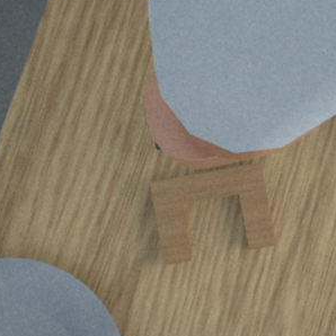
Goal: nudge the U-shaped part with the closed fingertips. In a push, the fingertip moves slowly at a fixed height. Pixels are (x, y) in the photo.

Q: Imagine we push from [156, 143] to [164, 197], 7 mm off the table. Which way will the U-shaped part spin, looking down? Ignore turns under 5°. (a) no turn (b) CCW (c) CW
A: b
